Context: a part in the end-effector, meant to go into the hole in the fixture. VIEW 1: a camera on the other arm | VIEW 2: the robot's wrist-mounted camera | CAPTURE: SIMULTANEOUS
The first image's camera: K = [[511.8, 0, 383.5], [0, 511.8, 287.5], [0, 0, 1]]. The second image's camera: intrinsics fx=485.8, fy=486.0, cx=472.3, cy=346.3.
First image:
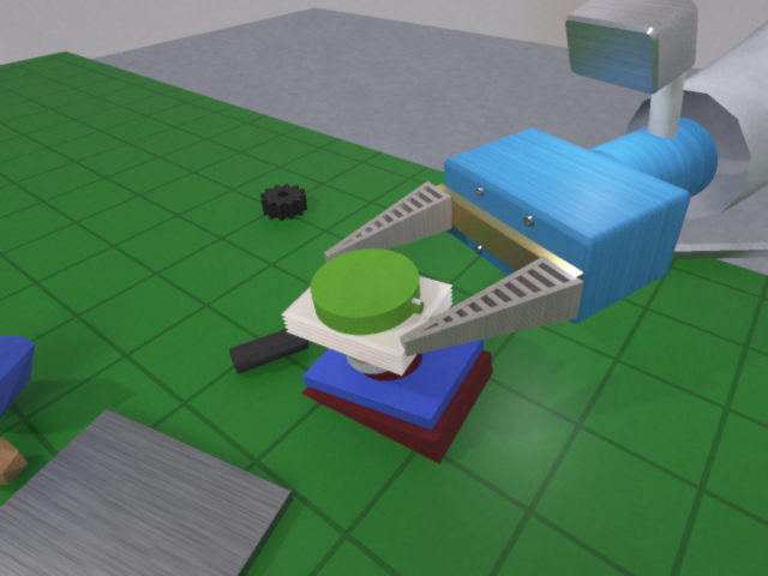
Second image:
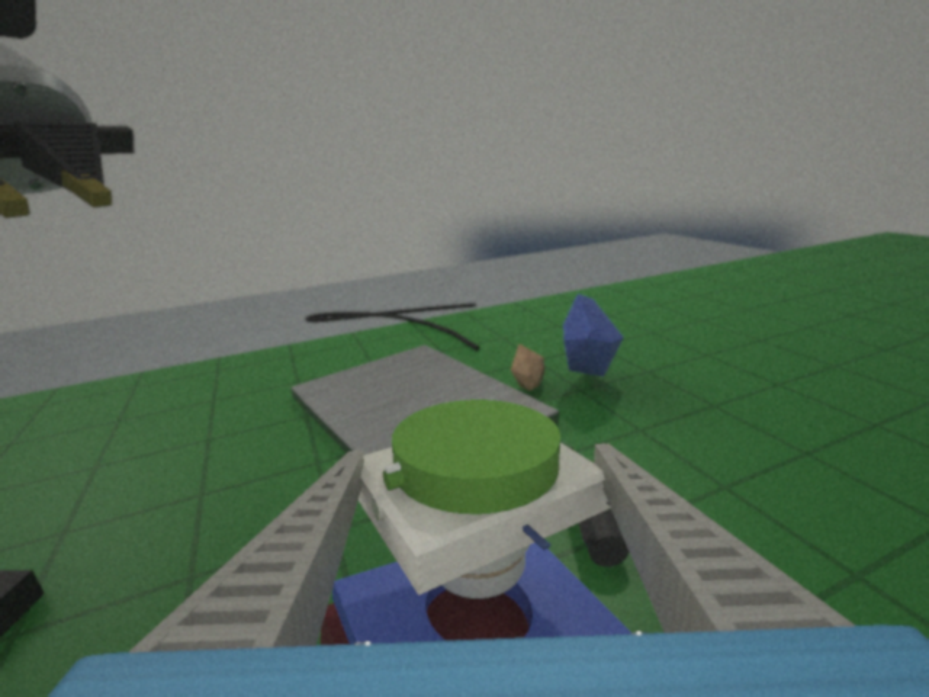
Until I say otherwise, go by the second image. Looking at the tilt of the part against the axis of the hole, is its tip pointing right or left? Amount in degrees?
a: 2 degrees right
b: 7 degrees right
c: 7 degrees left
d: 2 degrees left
b

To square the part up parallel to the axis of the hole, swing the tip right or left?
left

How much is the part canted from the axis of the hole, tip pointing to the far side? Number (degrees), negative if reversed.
1

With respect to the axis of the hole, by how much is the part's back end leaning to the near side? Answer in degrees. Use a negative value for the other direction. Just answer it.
1

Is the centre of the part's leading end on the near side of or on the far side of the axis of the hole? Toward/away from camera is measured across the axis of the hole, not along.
far side
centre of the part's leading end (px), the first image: x=375, y=352
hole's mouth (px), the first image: x=390, y=358
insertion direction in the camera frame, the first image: [0.16, 0.83, 0.54]
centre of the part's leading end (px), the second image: x=478, y=563
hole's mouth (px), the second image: x=479, y=605
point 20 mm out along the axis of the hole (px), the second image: x=486, y=547
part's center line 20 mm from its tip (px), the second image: x=477, y=505
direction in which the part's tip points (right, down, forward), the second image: [0.02, 0.96, 0.29]
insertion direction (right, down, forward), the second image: [-0.10, 0.95, 0.29]
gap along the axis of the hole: 8.6 mm
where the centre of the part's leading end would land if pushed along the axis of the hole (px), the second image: x=475, y=586
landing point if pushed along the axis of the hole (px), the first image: x=378, y=365

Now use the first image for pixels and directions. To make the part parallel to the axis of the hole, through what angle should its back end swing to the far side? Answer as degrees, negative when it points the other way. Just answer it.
6

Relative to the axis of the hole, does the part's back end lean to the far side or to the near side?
near side
